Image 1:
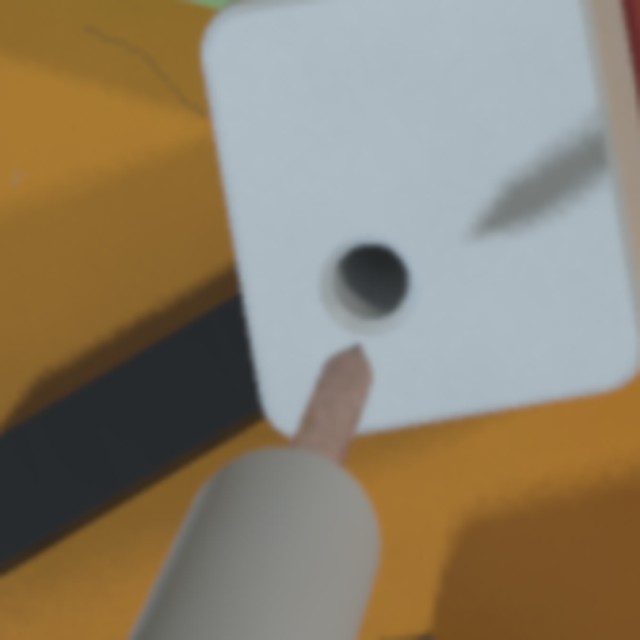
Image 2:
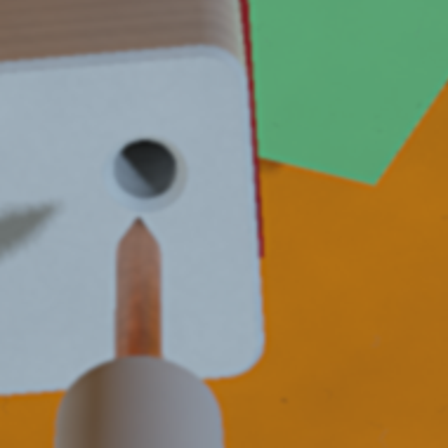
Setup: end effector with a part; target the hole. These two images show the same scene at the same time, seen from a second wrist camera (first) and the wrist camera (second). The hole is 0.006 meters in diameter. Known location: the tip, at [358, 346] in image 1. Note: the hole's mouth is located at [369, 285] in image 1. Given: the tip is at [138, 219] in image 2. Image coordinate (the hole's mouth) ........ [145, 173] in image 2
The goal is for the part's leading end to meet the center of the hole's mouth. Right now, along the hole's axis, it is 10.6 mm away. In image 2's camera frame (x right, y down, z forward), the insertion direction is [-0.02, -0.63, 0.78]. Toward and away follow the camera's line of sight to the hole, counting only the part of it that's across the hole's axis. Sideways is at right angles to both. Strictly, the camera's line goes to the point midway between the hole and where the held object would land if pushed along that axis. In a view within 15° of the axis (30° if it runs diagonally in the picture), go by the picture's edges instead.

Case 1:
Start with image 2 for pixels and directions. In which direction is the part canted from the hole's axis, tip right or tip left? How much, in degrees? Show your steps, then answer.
Tip at [138, 219]
30 mm back along its center line: [138, 409]
If it were straight, that would be at [137, 409]
The difference has a component of 1.4 px right
At about 13.51 px/mm, that's 1.4 / 13.51 = 0.1 mm
Its rear end leans asin(0.1 / 30) = 0° that way
Answer: 0°

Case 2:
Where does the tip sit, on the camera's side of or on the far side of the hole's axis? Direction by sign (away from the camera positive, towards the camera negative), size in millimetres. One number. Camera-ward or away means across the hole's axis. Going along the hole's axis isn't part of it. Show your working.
Image 2: tip at [138, 219], hole at [145, 173]
Image 1: tip at [358, 346], hole at [369, 285]
Let g be the gap along the axis, d the offset away from image 2's camera, and s the offset to the right in image 2
s ≈ -0.6 mm
In image 2 it looks 3.9 mm out along the axis: 0.44 g + 0.9 d = 3.9
In image 1 it looks 4.2 mm out along the axis: 0.36 g - 0.84 d + 0.4 s = 4.2
Solving: g = 10.5 mm, d = -0.8 mm
Answer: -0.8

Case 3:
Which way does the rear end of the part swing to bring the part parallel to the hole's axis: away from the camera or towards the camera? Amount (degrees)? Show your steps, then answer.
Tip at [138, 219]
30 mm back along its center line: [138, 409]
If it were straight, that would be at [137, 409]
The difference has a component of 0.2 px towards the camera
At about 11.34 px/mm, that's 0.2 / 11.34 = 0.0 mm
Its rear end leans asin(0.0 / 30) = 0° that way
Answer: 0°
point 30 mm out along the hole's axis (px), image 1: [306, 446]
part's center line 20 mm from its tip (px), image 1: [314, 461]
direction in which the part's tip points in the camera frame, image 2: [-0.03, -0.63, 0.78]
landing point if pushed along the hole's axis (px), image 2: [138, 165]
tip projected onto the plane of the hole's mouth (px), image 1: [378, 295]

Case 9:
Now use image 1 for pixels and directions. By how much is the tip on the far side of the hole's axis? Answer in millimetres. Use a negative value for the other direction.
+0.5

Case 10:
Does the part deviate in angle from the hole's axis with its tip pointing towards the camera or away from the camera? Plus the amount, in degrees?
0°
